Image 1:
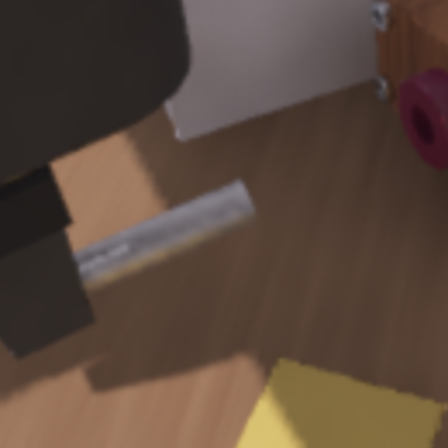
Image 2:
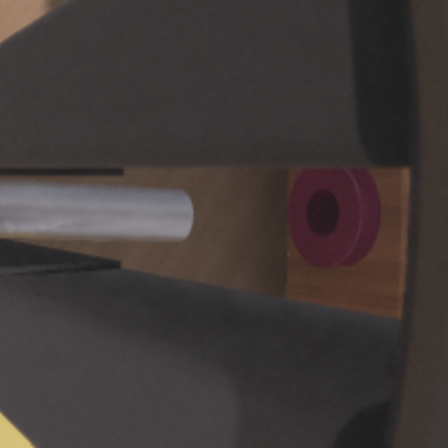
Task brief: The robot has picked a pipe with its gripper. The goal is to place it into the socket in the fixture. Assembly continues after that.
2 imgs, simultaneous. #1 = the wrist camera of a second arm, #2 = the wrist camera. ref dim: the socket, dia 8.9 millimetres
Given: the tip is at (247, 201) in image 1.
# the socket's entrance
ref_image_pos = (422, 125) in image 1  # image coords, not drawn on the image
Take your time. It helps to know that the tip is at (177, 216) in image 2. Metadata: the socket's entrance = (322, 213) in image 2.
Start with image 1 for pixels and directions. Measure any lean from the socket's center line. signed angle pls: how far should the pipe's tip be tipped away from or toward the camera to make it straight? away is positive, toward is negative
+2°
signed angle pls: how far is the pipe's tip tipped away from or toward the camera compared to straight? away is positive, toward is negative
-2°
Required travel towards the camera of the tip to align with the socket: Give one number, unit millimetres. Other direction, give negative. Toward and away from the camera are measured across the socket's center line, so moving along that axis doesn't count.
0
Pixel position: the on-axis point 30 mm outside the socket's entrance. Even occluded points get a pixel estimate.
(291, 181)
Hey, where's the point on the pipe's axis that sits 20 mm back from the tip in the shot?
(151, 242)
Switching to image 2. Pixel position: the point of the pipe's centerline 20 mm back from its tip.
(79, 211)
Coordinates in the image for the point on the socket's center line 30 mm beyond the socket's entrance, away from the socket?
(217, 215)
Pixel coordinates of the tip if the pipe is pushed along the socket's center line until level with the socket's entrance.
(322, 213)
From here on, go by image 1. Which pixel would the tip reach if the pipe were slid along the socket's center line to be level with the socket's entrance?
(422, 125)
